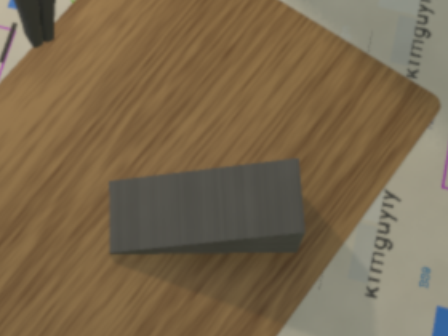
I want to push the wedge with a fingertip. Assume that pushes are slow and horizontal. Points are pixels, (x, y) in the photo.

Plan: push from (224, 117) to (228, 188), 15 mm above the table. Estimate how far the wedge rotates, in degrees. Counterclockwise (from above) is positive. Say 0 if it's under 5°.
0
